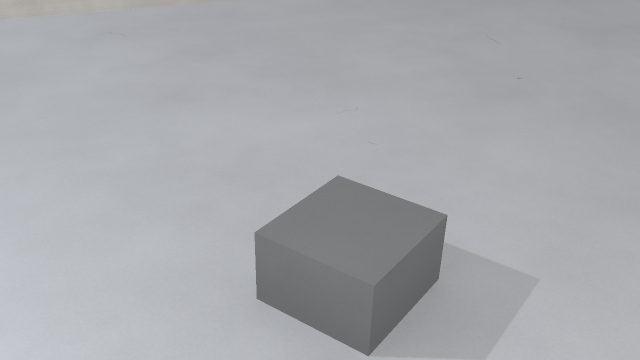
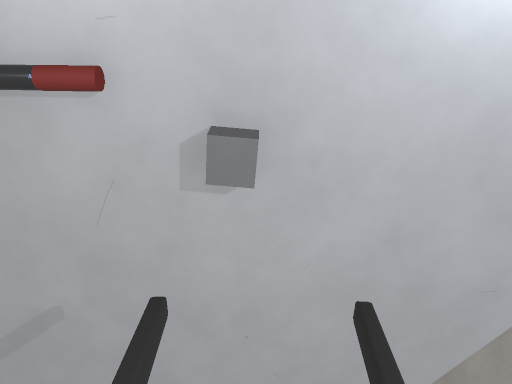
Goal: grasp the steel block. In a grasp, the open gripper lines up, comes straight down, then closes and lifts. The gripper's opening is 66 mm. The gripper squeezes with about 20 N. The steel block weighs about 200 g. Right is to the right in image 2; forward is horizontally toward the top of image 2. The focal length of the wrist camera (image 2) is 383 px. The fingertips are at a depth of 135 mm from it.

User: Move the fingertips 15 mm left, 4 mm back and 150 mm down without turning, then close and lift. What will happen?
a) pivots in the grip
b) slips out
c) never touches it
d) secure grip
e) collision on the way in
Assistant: d

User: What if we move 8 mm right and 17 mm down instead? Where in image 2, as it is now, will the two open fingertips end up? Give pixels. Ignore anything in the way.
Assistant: (198, 275) and (367, 279)

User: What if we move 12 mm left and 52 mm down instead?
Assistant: (167, 228) and (306, 230)

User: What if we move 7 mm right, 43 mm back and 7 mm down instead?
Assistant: (197, 373) and (355, 377)

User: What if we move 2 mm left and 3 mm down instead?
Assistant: (163, 299) and (346, 303)
